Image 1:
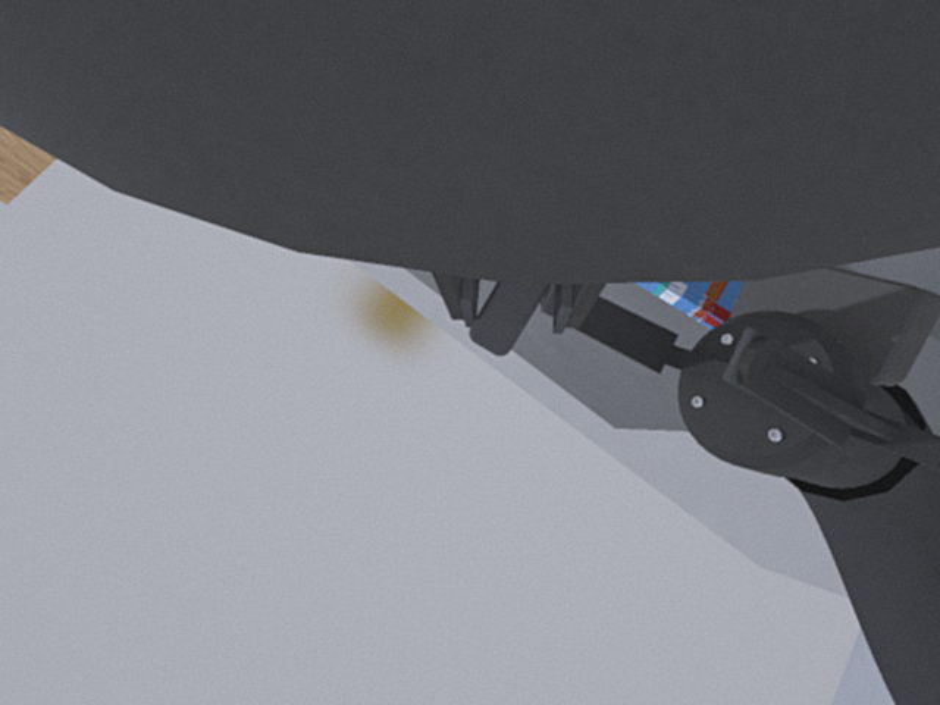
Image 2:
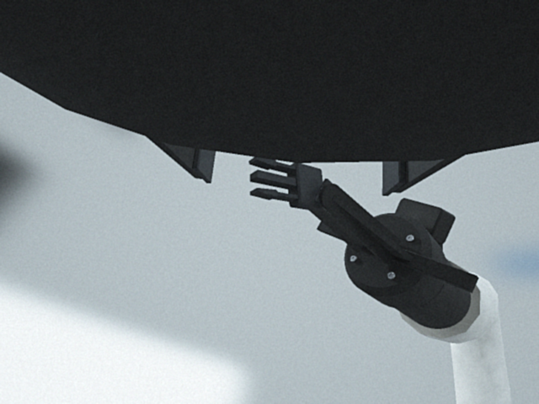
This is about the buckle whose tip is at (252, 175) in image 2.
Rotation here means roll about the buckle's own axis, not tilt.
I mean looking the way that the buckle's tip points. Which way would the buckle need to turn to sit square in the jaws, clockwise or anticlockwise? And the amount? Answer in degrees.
Anticlockwise, 26.8°

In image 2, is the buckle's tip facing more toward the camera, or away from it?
Toward

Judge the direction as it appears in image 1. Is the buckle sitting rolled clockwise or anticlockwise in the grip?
Clockwise

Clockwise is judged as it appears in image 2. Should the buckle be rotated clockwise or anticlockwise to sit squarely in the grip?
Clockwise

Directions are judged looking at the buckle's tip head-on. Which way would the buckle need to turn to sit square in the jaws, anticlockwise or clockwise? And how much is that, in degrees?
Clockwise, 26.8°
